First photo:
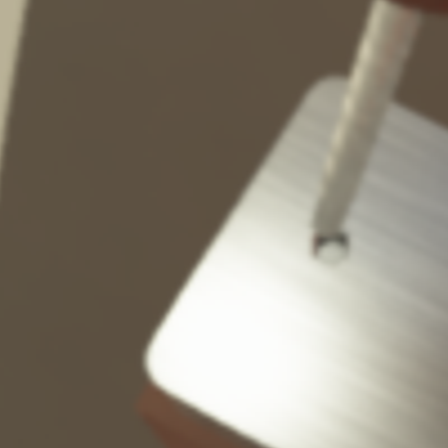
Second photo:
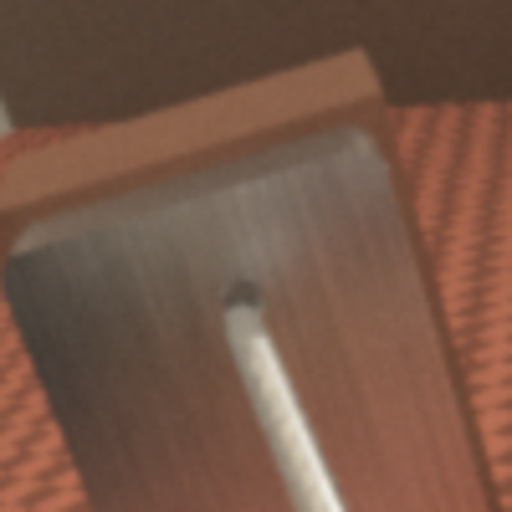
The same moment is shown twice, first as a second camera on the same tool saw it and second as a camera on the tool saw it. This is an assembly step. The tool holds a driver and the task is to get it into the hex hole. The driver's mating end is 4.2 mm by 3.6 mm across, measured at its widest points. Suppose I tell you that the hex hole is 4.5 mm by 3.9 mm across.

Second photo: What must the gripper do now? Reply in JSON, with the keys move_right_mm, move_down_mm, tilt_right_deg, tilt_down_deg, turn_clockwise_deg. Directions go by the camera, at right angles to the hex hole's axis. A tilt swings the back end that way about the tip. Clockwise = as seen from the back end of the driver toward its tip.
{"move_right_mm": 0.0, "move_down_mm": 0.0, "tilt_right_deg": -8, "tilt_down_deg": -5, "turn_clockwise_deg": -16}
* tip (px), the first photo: (327, 222)
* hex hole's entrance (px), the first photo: (330, 245)
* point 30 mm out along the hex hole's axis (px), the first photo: (317, 152)
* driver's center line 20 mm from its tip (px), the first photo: (350, 152)
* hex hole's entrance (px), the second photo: (241, 301)
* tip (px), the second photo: (241, 321)
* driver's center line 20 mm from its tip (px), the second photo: (272, 393)
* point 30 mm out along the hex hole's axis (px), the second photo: (241, 383)
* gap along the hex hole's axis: 8.2 mm
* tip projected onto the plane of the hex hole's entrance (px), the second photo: (241, 301)
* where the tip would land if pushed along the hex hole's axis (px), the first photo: (330, 245)
